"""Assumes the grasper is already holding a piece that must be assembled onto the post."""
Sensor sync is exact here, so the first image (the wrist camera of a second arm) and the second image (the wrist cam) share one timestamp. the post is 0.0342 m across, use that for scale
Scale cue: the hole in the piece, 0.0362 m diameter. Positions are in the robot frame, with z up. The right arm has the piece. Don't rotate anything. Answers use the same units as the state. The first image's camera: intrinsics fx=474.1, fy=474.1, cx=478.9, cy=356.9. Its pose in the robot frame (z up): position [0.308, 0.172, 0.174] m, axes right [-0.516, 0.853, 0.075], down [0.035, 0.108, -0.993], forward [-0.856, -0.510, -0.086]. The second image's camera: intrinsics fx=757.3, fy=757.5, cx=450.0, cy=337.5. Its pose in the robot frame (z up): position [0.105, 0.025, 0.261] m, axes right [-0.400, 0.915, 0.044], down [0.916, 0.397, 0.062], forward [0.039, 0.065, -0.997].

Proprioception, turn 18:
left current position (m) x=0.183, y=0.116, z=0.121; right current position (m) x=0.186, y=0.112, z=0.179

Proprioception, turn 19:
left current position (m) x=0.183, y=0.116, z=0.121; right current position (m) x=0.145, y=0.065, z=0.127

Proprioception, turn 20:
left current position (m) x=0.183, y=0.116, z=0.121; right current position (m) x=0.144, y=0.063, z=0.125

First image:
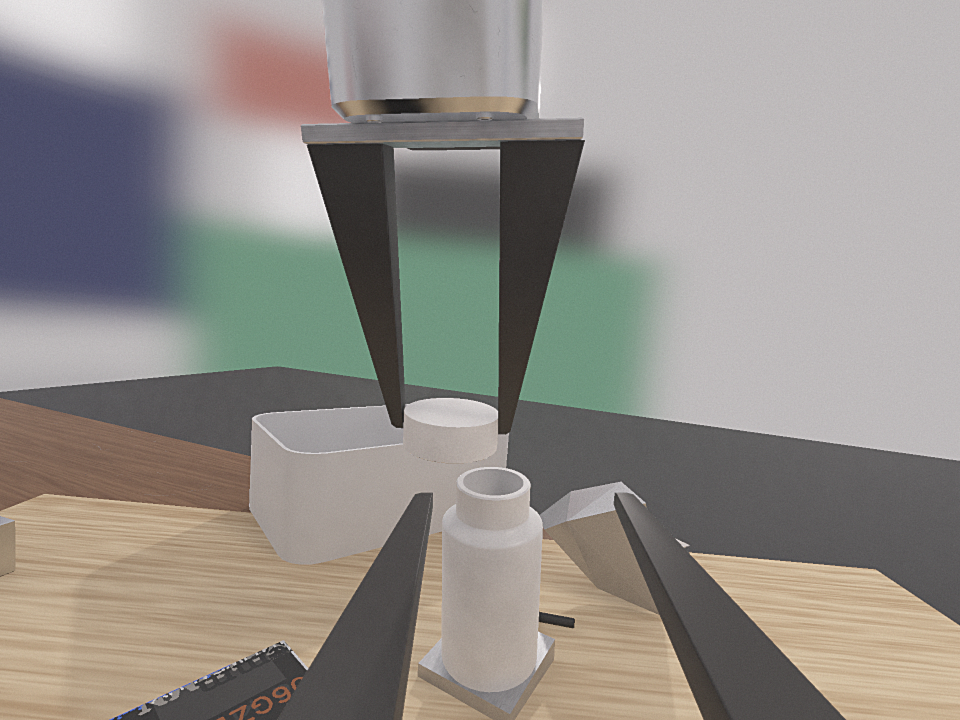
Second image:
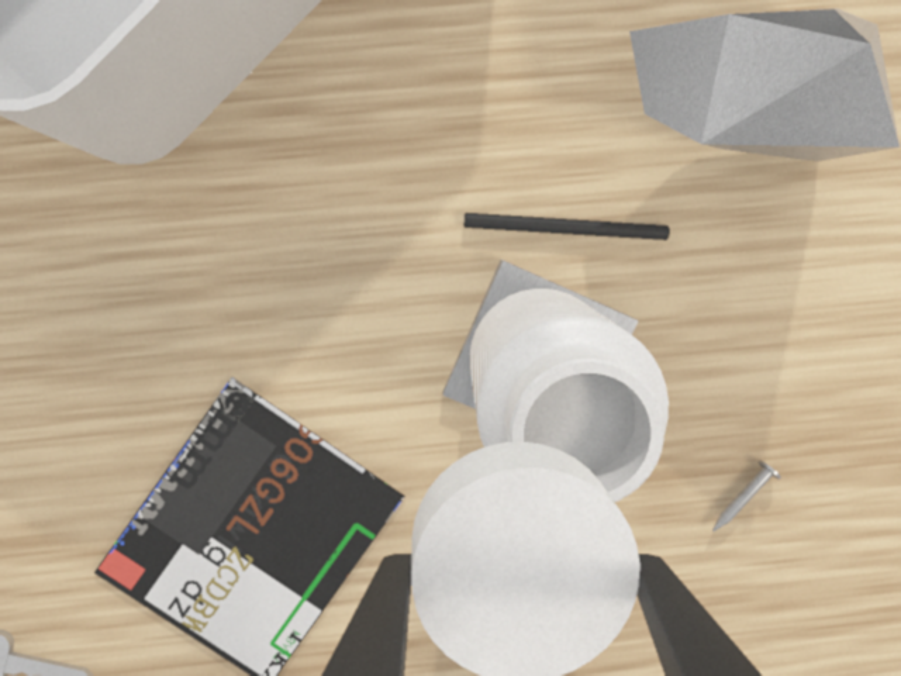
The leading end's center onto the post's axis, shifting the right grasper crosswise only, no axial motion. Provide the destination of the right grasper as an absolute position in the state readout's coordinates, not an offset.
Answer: x=0.124, y=0.073, z=0.127
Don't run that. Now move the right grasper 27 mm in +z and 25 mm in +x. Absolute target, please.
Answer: x=0.169, y=0.063, z=0.152
